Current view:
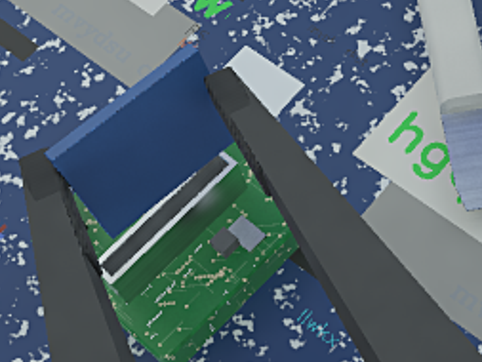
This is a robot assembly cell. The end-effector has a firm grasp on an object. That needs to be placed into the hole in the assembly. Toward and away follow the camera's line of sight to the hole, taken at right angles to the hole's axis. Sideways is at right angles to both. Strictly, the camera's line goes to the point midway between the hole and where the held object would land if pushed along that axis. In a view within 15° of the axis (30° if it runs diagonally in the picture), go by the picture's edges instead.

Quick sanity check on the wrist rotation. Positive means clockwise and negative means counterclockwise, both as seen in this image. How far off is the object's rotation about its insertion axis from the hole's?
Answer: 5°

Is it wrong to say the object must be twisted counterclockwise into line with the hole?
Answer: No

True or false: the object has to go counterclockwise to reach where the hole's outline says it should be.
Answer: True.

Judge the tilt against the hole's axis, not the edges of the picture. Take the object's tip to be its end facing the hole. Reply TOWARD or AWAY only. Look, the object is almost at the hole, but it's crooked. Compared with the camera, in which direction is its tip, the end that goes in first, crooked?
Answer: TOWARD

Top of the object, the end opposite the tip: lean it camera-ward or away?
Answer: Camera-ward

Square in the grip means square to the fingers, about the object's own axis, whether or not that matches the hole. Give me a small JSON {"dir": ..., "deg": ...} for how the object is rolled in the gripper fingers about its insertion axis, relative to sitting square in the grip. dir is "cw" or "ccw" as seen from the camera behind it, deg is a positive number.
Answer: {"dir": "ccw", "deg": 15}

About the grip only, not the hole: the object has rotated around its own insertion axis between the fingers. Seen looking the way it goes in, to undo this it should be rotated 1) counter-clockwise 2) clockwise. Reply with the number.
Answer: 2

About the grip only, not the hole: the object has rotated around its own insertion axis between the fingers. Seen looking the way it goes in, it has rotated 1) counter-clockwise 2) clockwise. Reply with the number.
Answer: 1

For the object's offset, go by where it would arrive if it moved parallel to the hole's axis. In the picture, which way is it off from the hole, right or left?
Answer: right

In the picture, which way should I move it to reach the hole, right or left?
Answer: left

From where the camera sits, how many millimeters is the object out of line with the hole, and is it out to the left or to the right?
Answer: 5.7 mm, to the right

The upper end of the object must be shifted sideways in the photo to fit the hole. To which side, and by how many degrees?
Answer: Right, 2°

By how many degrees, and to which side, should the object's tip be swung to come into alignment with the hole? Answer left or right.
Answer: 2 degrees, left

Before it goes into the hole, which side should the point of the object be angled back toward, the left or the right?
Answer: It should be angled back toward the left.
